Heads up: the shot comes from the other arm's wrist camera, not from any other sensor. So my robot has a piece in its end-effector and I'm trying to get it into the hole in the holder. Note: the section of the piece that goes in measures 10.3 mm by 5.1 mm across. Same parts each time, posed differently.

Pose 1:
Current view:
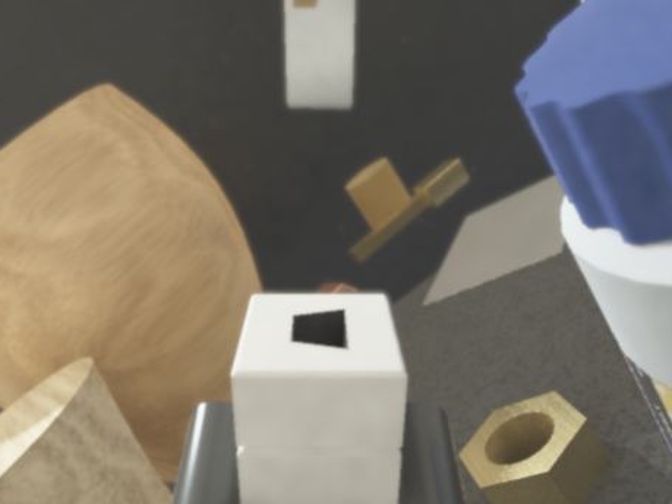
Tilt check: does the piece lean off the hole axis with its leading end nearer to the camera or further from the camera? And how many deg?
0°

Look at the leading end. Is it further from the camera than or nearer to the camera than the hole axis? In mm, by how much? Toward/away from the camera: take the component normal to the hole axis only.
0.0 mm

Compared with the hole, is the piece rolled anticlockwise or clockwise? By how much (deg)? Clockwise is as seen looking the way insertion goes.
0°
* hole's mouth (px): [319, 327]
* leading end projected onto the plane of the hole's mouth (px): [319, 327]
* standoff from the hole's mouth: 20.1 mm

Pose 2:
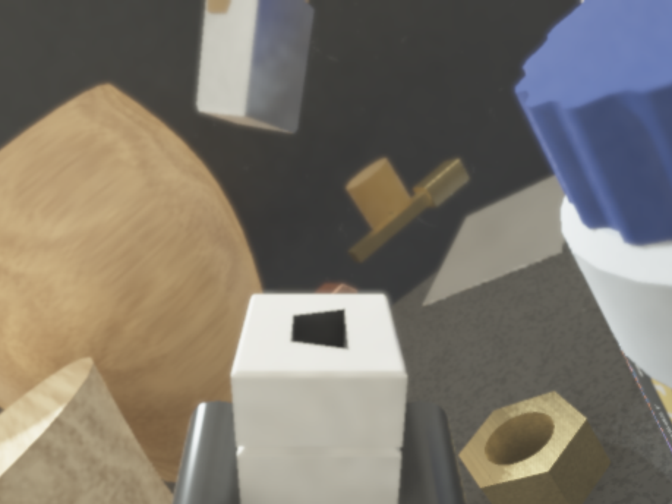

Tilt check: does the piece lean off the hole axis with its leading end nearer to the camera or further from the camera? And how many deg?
nearer, 10°

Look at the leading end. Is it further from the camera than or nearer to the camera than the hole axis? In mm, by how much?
nearer, 1.8 mm

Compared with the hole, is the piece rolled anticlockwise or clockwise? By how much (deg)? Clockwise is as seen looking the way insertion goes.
clockwise, 22°
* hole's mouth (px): [319, 327]
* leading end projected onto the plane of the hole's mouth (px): [256, 336]
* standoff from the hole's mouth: 19.0 mm

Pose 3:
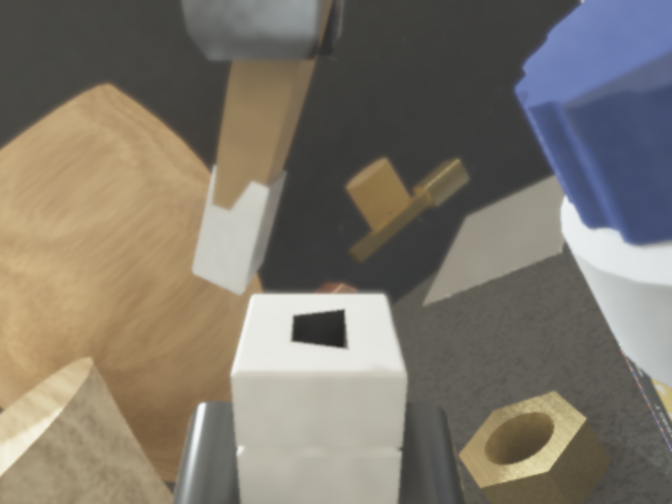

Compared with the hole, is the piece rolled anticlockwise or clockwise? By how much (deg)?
clockwise, 6°
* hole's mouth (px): [319, 327]
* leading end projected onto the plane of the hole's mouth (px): [230, 328]
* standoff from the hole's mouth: 5.7 mm

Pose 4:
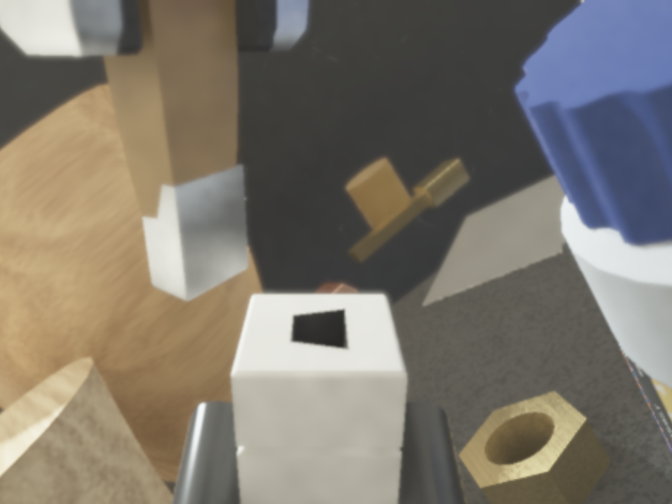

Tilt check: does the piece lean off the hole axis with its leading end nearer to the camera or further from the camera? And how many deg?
further, 2°

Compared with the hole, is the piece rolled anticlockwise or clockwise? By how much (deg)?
clockwise, 27°
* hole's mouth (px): [319, 327]
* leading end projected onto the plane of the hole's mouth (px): [202, 331]
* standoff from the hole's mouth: 5.2 mm

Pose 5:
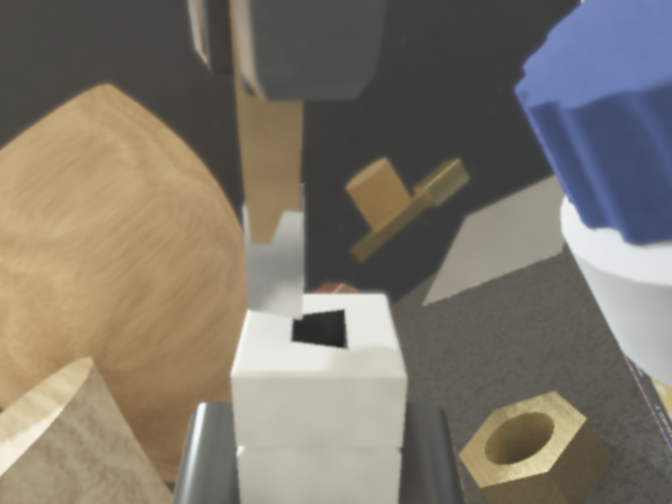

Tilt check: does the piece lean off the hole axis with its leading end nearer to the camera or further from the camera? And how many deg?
further, 3°

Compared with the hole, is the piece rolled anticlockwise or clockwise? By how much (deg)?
0°
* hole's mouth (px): [319, 327]
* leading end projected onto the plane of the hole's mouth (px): [278, 328]
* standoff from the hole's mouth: 3.1 mm

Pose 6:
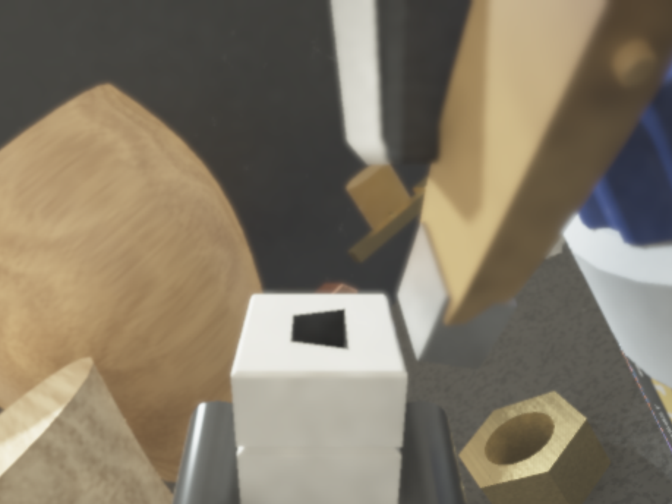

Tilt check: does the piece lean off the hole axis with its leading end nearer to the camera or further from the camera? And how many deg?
further, 34°

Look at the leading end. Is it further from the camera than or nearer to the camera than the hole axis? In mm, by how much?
nearer, 5.7 mm

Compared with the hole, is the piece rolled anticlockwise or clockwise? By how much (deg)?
anticlockwise, 13°
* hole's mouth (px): [319, 327]
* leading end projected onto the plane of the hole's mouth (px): [430, 354]
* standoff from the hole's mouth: 2.8 mm

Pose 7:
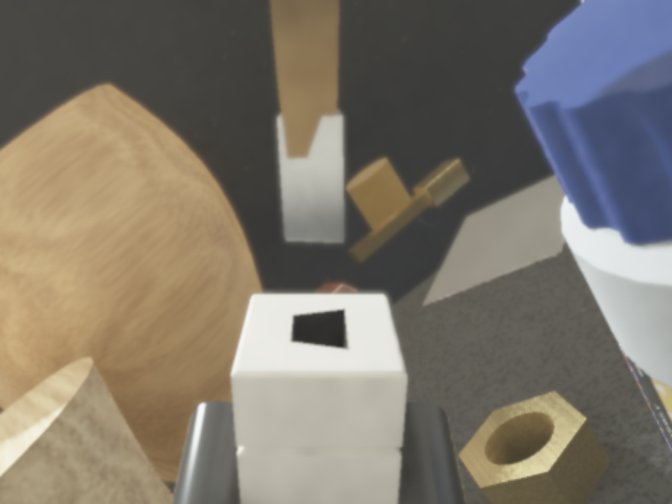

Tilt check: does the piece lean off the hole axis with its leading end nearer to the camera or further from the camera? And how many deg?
nearer, 2°

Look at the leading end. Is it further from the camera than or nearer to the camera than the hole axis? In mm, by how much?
nearer, 1.4 mm

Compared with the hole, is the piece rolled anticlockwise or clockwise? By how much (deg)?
0°
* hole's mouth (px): [319, 327]
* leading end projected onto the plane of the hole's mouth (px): [314, 333]
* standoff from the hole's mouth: 9.9 mm

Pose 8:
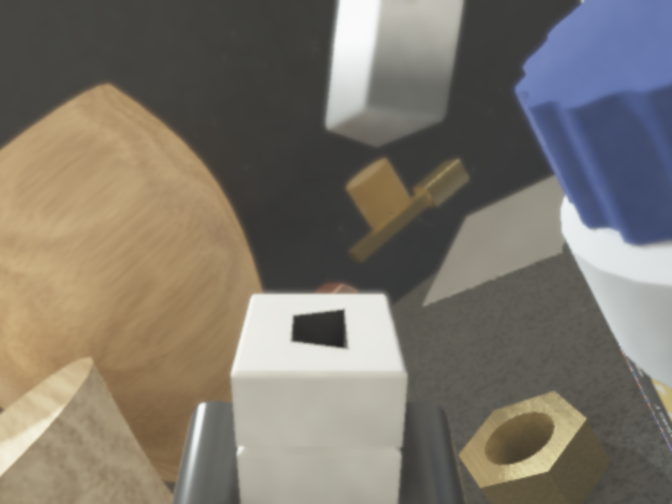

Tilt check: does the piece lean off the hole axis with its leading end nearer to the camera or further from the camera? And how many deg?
nearer, 20°

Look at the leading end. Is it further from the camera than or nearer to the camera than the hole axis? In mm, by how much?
nearer, 10.4 mm

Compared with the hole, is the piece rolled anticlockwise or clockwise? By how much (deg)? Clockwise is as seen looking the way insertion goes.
anticlockwise, 20°
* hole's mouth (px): [319, 327]
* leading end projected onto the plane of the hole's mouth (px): [365, 373]
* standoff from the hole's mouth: 19.4 mm
